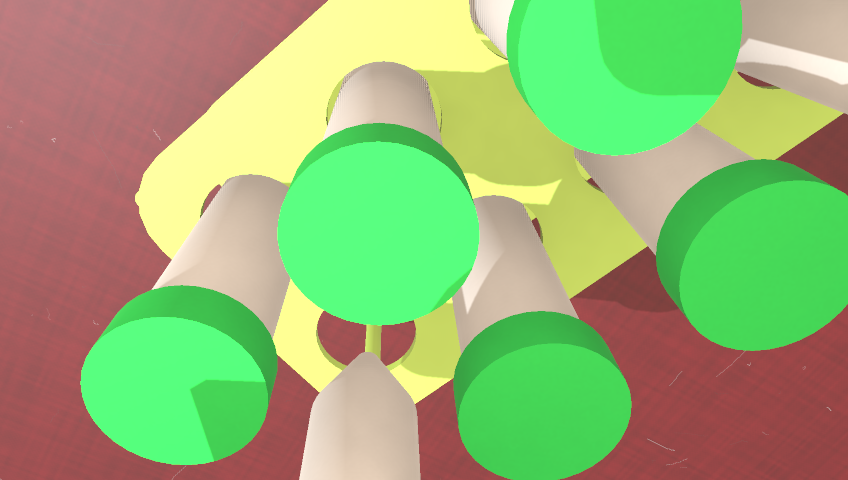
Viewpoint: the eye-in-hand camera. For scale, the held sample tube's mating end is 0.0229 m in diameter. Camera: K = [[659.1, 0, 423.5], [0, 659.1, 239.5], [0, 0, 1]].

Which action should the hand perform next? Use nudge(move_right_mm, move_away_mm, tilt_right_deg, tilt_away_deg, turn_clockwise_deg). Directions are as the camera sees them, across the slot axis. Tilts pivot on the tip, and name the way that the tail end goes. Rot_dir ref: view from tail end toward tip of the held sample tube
nudge(-0.7, -0.1, 0, 0, 0)

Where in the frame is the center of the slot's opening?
(366, 334)

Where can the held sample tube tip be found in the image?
(367, 361)

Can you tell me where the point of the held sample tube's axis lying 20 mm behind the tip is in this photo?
(364, 415)

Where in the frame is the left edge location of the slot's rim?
(316, 332)

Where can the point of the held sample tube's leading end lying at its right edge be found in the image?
(379, 362)

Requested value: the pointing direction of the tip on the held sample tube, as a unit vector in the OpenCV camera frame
[-0.04, -0.42, 0.91]

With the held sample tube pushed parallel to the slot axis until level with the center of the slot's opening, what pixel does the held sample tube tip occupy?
(369, 335)

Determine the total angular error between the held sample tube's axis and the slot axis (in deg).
0
